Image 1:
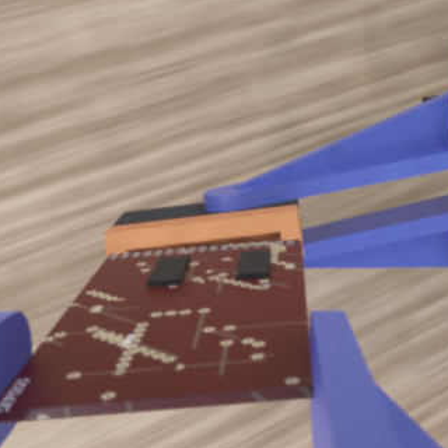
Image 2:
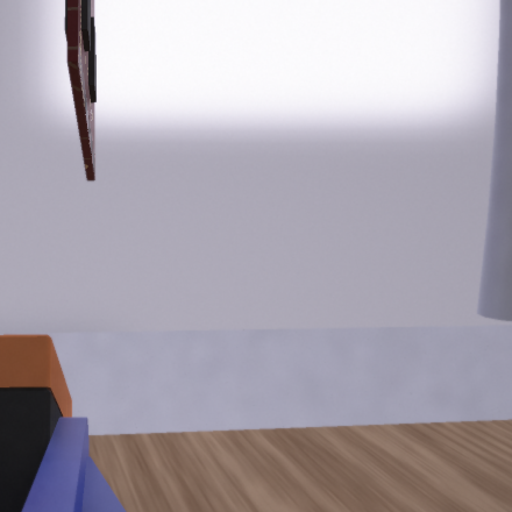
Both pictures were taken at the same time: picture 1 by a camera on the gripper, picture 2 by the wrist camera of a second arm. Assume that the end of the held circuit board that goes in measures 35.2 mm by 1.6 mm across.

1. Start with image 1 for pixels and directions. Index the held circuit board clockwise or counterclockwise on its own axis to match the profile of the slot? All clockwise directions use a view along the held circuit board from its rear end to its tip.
counterclockwise
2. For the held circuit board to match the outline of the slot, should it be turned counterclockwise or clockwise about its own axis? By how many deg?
2° counterclockwise
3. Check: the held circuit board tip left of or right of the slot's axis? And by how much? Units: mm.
4.3 mm right
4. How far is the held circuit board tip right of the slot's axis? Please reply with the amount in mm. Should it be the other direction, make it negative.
4.3
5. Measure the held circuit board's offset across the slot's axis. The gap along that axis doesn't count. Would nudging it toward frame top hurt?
Yes
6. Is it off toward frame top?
Yes
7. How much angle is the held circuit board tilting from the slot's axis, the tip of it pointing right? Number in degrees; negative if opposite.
0
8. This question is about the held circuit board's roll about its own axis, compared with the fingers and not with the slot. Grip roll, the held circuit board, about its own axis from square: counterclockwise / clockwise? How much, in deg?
5° counterclockwise
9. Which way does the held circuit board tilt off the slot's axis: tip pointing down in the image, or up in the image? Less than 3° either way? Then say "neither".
neither
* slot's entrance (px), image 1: [204, 246]
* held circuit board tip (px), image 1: [206, 250]
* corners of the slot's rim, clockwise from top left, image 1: [126, 250], [280, 232], [281, 242], [128, 260]
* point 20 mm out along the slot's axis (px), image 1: [195, 270]
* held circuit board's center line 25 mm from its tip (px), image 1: [191, 291]
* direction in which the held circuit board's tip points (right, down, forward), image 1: [-0.02, -0.21, 0.98]
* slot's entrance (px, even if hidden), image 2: [27, 373]
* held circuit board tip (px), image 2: [83, 130]
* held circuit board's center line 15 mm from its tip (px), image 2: [83, 53]
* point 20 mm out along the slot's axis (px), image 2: [29, 256]
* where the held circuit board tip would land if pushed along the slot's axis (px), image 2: [82, 365]
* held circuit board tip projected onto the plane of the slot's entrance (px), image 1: [221, 205]
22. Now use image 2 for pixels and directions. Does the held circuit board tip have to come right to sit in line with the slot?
no
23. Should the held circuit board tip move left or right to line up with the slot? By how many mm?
8.6 mm left
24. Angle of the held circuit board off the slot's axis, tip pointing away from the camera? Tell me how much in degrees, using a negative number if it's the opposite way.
0
